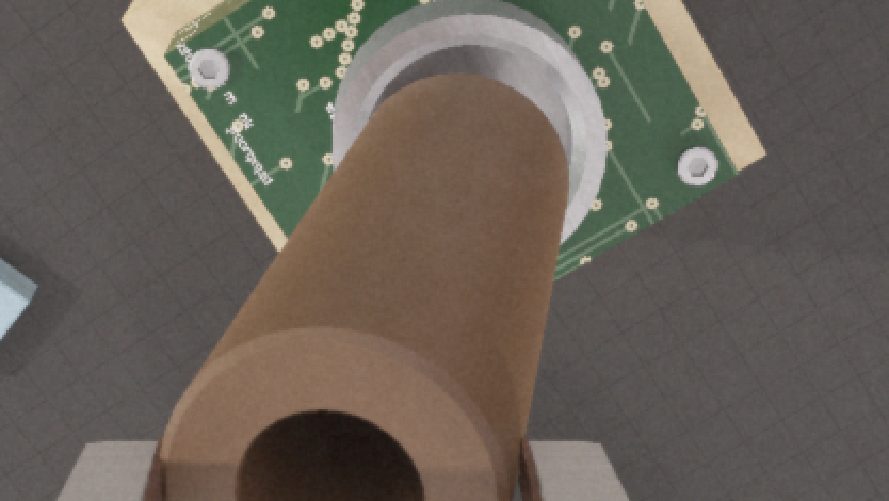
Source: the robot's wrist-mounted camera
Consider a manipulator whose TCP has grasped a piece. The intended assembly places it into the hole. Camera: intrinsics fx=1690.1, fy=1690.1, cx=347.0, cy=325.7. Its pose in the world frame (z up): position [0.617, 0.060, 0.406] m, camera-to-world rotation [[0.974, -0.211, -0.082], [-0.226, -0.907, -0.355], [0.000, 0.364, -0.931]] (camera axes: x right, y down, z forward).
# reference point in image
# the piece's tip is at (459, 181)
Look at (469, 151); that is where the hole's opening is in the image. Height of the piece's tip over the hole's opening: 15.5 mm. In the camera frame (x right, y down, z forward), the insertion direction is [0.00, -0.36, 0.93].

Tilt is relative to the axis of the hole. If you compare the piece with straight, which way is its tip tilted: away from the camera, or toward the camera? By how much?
Away from the camera, 3 degrees

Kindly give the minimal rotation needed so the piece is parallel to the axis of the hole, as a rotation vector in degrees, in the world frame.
[3, 10, 0]

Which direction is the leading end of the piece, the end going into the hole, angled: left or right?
right

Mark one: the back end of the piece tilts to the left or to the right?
left

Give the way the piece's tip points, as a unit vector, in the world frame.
[0.17, -0.05, -0.99]

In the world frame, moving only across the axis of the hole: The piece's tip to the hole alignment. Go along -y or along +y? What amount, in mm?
0 mm

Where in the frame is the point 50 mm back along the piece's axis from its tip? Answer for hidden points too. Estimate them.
(413, 292)

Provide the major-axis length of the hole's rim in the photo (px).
211 px

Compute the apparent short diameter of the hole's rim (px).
201 px

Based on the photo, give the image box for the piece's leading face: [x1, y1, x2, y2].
[351, 74, 568, 284]

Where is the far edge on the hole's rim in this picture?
(491, 247)

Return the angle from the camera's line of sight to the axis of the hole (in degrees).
16 deg

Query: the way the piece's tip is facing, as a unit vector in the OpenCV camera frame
[0.17, -0.35, 0.92]

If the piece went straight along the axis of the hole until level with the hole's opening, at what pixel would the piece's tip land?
(453, 153)

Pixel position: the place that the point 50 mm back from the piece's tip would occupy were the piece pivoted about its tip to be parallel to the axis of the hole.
(484, 298)
